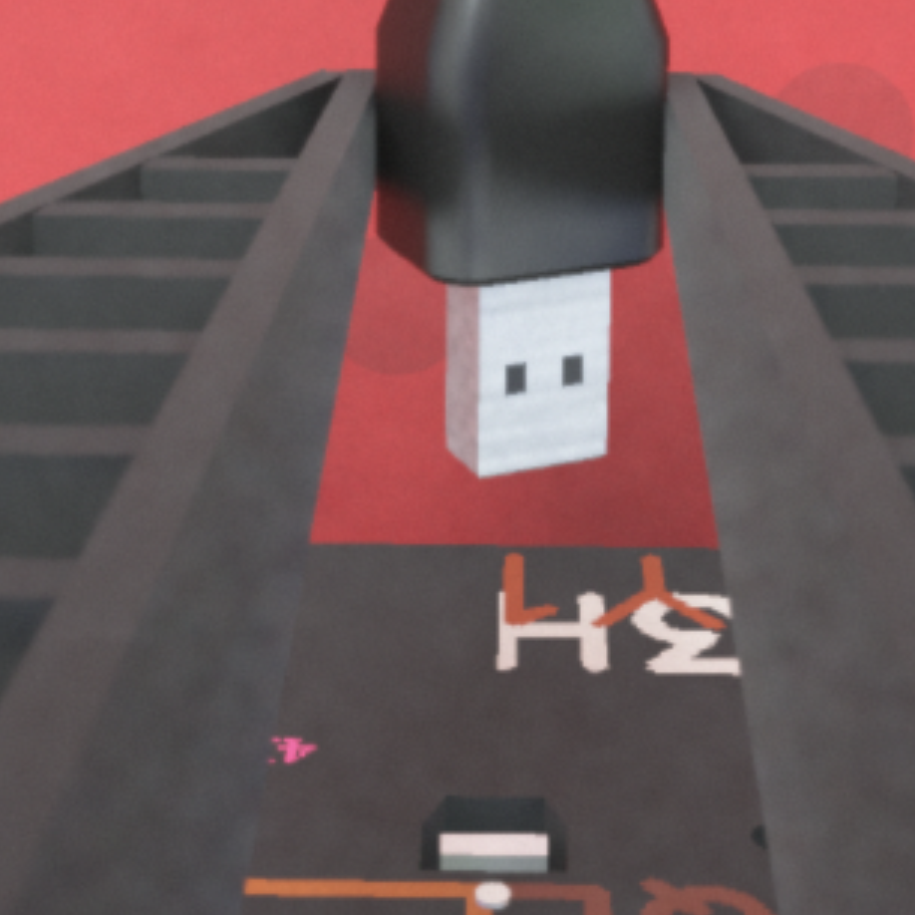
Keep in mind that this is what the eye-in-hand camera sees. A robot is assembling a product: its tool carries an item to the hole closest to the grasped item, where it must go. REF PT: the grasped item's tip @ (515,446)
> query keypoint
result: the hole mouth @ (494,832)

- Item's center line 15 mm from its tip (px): (519,197)
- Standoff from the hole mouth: 24.6 mm
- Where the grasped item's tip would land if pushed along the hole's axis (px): (510,823)

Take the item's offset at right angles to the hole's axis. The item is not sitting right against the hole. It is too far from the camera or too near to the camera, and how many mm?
Too far from the camera, by 1.0 mm.

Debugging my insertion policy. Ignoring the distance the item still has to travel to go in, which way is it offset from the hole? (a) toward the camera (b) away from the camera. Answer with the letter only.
b

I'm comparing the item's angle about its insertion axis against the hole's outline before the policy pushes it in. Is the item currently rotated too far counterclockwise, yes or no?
Yes.

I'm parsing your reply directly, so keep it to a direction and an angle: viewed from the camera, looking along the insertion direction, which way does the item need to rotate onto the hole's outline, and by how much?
clockwise 25°

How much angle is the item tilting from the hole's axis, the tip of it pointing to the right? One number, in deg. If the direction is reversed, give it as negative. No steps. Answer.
0
